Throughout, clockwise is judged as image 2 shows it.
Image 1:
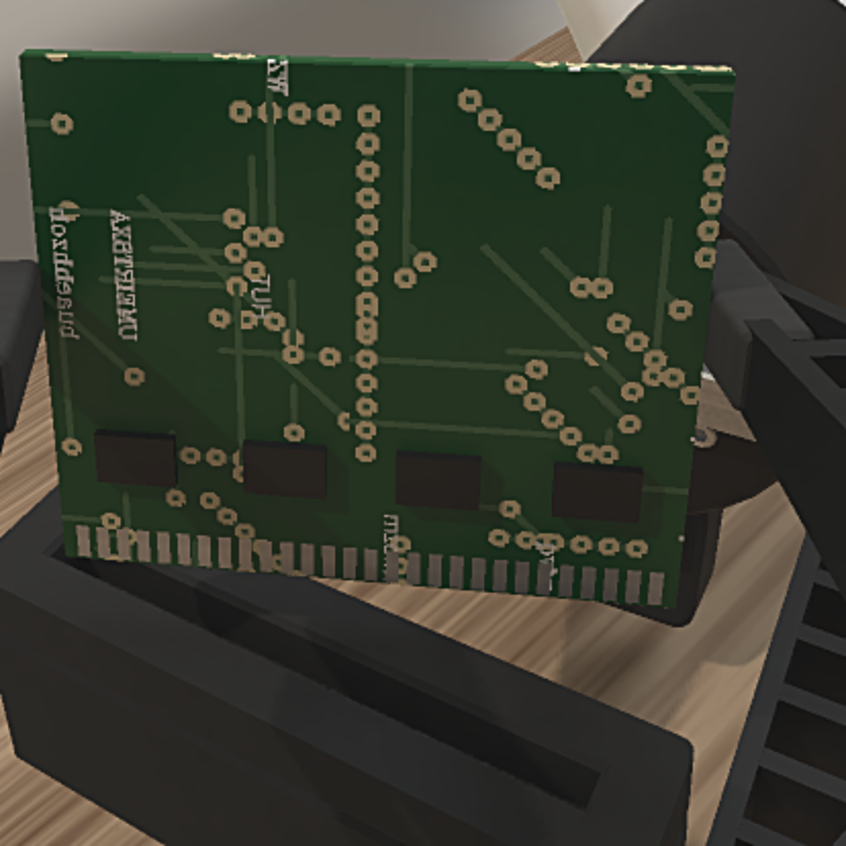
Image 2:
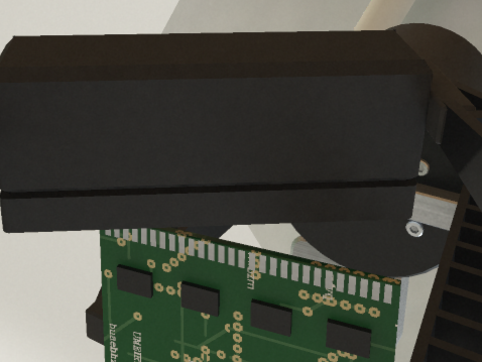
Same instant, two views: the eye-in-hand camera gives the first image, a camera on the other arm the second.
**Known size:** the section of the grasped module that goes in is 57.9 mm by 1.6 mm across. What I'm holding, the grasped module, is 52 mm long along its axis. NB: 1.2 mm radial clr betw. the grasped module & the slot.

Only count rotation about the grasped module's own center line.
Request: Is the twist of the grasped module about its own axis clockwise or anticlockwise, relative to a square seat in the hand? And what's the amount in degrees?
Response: 10 deg anticlockwise
